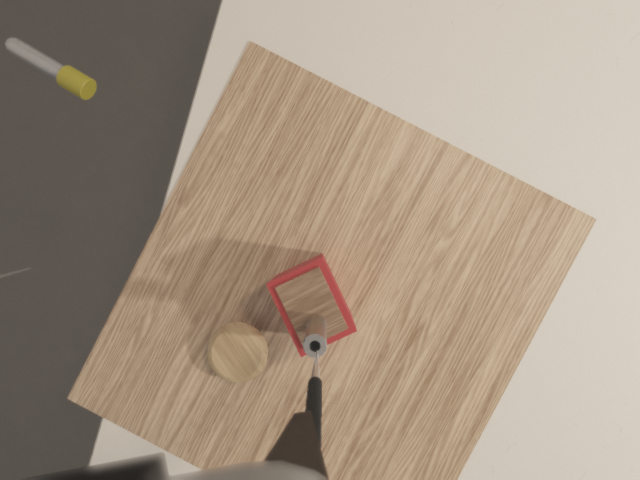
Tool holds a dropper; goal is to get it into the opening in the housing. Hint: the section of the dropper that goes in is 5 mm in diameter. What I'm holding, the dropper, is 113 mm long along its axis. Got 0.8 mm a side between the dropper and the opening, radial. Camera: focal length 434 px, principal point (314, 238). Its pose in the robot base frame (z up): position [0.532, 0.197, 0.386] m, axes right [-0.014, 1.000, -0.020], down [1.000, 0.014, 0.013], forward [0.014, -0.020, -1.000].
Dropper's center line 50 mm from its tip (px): (315, 380)
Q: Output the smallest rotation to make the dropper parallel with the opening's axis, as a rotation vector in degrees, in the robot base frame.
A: [0, 0, 0]
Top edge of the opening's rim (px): (314, 340)
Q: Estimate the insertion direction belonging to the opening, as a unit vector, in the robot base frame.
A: [0.00, 0.00, -1.00]
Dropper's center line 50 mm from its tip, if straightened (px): (315, 380)
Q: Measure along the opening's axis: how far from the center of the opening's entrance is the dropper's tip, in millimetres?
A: Unclear when looking along the axis: probably 0 to 5 mm. A side view would settle it.
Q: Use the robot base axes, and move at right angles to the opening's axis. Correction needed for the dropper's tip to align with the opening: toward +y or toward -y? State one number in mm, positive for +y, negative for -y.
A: -1.3
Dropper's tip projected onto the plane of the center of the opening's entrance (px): (317, 350)
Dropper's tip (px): (317, 351)
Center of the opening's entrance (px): (314, 346)
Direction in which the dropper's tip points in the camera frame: [0.02, -0.01, 1.00]
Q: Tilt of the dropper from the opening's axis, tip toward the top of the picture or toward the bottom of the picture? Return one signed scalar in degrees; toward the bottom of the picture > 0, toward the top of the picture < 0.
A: 0.0
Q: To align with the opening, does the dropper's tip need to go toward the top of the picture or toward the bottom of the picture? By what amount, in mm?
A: Up, 2.5 mm
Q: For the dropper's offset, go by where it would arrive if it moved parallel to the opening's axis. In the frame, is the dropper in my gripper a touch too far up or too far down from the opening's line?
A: down
